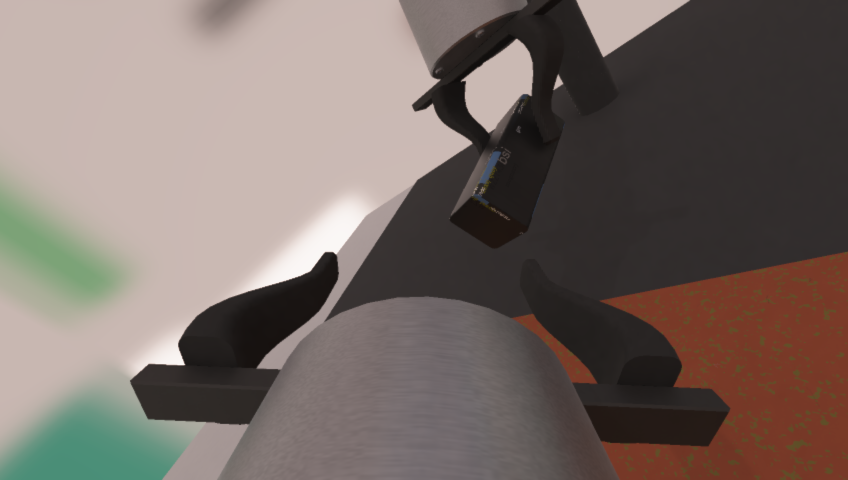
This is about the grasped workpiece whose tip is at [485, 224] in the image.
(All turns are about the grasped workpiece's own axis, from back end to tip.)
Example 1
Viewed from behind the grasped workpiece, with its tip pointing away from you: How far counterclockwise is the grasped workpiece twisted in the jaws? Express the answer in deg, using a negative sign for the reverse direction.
-19.1
